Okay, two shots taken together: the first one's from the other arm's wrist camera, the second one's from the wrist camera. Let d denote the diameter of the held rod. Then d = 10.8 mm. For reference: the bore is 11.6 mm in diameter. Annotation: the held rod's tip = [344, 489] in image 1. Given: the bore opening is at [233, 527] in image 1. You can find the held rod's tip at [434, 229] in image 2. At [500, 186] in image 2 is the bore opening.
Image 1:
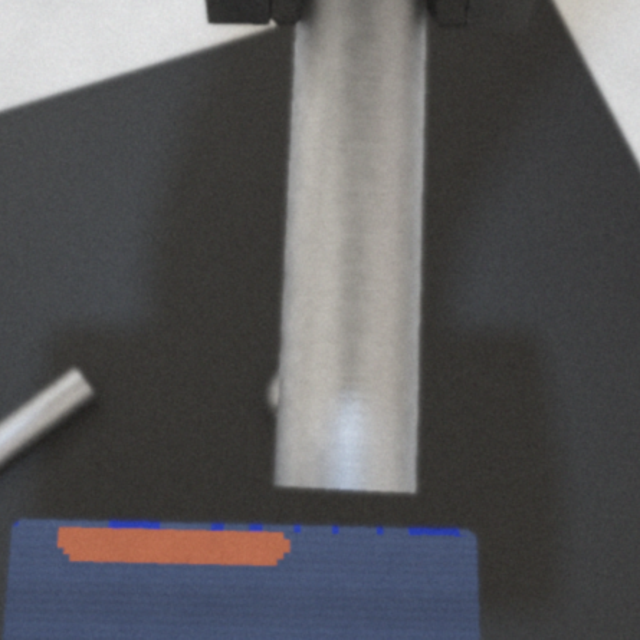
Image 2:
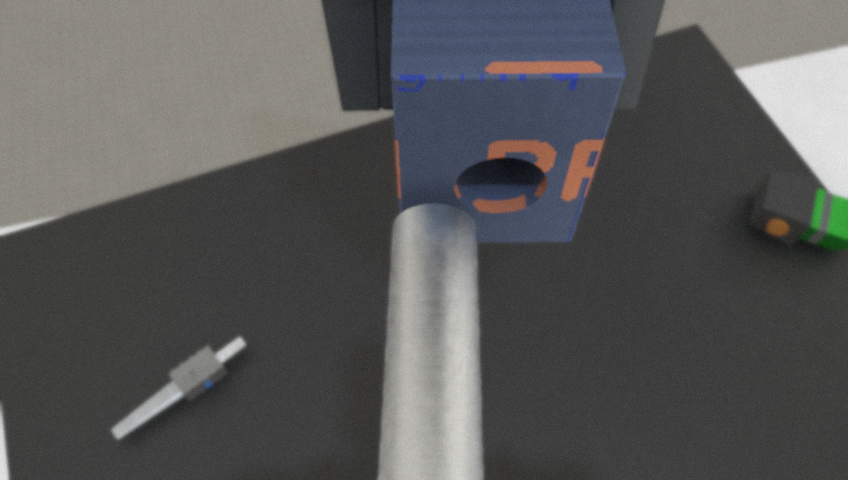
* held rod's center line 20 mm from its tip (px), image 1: [353, 235]
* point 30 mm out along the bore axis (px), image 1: [244, 133]
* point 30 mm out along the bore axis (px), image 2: [520, 422]
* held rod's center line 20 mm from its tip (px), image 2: [432, 372]
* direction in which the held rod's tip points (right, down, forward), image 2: [0.02, -0.81, 0.58]
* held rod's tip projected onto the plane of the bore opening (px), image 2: [434, 210]
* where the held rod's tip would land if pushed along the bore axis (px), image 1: [344, 530]

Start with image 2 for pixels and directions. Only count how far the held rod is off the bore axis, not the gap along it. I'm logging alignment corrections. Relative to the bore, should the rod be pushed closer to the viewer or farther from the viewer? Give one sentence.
It should be pushed closer to the viewer.

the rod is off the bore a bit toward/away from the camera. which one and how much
away, 4.3 mm

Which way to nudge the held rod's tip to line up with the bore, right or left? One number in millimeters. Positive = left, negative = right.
-8.7

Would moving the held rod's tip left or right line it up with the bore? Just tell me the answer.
right

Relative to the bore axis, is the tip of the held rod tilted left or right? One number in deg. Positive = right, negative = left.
+1

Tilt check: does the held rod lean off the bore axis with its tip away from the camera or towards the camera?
away
